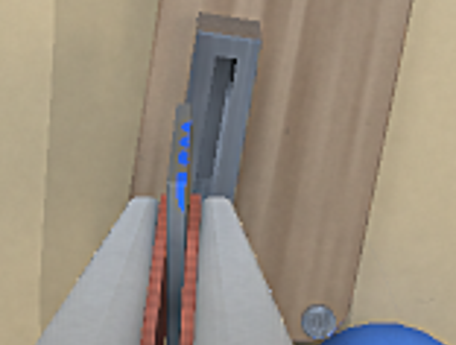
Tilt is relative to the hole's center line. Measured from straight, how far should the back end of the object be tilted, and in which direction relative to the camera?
2°, away from the camera
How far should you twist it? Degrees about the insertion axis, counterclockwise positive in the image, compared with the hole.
-9
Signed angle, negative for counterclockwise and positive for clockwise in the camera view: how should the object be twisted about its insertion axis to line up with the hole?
9°
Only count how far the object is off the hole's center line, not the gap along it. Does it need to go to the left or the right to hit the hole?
right
